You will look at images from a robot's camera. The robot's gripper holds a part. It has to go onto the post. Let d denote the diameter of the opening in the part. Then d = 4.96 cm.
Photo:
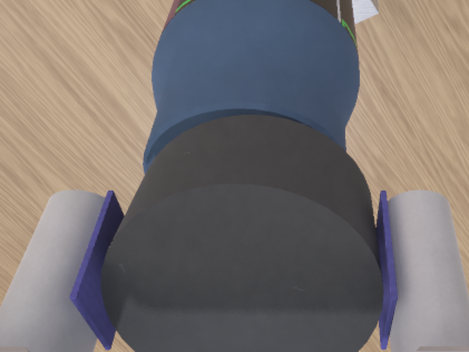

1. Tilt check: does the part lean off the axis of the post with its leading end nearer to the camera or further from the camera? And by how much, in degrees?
14.6 degrees further

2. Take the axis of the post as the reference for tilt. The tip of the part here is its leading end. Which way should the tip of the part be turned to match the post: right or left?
Left

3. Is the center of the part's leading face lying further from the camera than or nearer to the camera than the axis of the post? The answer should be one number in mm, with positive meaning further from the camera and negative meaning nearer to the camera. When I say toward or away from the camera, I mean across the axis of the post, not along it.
+0.4
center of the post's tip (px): [246, 177]
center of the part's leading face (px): [256, 214]
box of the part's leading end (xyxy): [140, 114, 372, 299]
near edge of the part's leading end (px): [269, 115]
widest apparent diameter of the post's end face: 197 px
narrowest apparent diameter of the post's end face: 123 px
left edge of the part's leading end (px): [139, 202]
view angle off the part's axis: 42.4 degrees
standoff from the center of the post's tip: 9.3 mm
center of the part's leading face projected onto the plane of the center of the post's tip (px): [259, 179]
